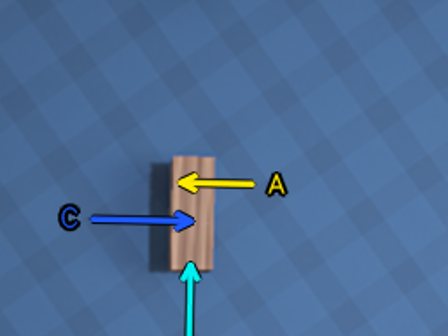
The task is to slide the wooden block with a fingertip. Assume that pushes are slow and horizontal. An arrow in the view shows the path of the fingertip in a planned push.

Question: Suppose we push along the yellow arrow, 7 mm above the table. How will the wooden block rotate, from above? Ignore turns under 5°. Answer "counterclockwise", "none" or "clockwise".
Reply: counterclockwise

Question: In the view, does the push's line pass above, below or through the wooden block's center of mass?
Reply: Above it

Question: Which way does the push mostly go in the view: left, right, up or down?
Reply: left

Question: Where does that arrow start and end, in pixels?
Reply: From [252, 184] to [181, 182]
